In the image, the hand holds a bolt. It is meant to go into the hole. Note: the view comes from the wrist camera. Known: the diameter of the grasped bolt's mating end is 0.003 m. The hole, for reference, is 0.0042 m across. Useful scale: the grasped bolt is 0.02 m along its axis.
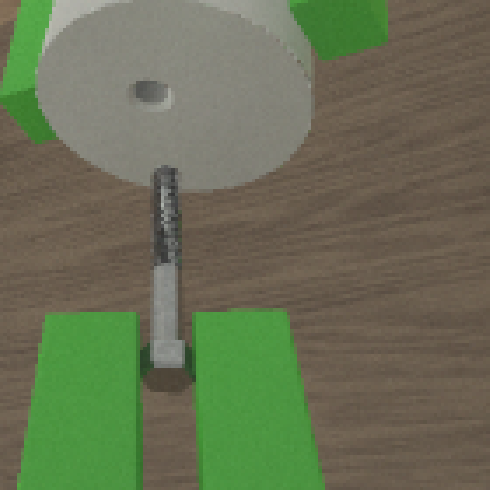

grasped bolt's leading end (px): (166, 173)
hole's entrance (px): (150, 96)
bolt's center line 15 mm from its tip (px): (167, 317)
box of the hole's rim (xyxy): [132, 83, 168, 108]
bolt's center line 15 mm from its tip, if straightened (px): (151, 316)
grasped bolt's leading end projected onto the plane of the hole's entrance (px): (175, 87)
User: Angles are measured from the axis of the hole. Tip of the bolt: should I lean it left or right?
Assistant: Right.
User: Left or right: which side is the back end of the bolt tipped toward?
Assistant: Right
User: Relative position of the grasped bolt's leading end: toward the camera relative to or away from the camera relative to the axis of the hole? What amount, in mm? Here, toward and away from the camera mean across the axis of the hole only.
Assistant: 2 mm toward
